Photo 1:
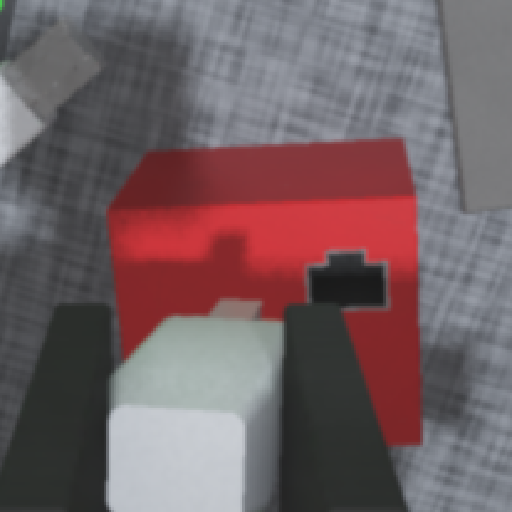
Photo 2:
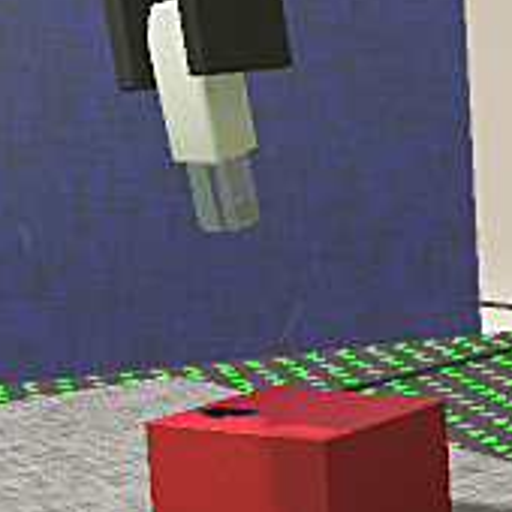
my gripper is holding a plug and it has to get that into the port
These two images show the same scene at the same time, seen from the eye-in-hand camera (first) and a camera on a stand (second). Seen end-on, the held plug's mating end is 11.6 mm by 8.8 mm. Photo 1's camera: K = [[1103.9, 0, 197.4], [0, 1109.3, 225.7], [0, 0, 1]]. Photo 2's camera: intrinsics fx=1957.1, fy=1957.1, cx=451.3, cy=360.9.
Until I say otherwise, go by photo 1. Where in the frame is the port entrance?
[347, 286]
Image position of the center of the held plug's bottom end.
[240, 344]
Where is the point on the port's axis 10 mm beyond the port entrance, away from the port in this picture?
[347, 310]
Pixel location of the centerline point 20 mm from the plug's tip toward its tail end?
[218, 384]
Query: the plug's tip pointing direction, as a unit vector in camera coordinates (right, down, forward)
[0.15, -0.10, 0.98]
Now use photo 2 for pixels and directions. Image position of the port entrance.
[228, 412]
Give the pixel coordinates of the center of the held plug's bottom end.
[230, 224]
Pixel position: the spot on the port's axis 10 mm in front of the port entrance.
[224, 367]
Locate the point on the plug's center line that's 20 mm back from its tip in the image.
[211, 131]
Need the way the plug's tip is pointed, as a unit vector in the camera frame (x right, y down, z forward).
[0.16, 0.93, 0.34]
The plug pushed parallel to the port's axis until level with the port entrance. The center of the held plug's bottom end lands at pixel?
[245, 425]
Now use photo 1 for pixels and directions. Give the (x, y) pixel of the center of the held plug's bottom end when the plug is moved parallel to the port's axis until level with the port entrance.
[264, 235]
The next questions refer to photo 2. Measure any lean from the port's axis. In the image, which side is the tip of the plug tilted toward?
Right
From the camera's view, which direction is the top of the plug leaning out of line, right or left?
Left
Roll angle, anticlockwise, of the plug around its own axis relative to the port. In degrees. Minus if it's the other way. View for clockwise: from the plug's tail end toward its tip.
-5
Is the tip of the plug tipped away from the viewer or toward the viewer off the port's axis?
Away
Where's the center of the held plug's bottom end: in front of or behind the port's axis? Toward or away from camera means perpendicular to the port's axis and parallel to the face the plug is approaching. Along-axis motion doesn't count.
In front
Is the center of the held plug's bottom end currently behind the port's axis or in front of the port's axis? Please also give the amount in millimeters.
In front, 15.3 mm
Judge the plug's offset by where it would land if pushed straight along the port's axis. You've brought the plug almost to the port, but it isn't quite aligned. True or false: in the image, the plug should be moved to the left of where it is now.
True
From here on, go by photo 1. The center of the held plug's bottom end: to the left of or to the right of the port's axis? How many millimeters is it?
Left, 14.0 mm
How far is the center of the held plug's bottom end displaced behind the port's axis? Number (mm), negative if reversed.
-7.2
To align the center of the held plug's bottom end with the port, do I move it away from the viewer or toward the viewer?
Away
